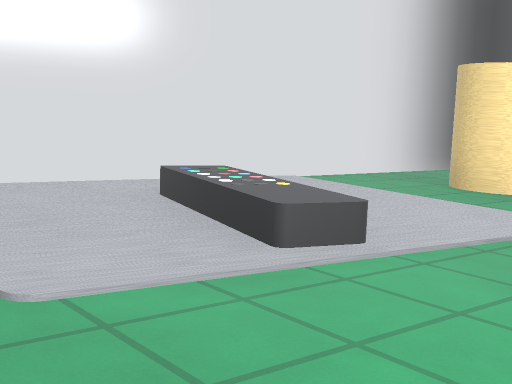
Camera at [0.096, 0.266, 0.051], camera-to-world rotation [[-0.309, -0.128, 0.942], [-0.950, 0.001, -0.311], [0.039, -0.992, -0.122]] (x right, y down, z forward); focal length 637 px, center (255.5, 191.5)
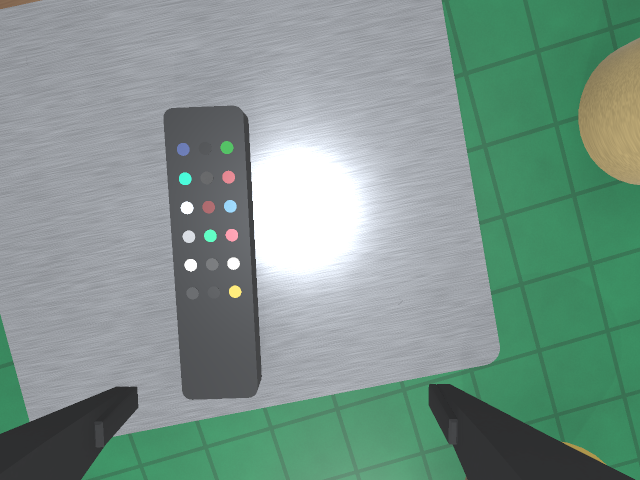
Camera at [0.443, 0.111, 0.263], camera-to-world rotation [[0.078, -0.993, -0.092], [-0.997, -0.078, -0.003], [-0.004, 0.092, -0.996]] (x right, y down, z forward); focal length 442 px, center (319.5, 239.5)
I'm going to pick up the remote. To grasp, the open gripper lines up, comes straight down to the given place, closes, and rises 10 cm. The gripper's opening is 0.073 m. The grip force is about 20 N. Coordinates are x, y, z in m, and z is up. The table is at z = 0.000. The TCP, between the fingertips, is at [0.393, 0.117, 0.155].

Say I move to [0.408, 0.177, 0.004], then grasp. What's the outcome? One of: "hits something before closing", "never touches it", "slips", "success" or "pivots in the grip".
success

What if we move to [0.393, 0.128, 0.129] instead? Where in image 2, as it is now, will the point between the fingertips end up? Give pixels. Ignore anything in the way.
[255, 354]

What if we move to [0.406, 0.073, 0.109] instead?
[421, 311]
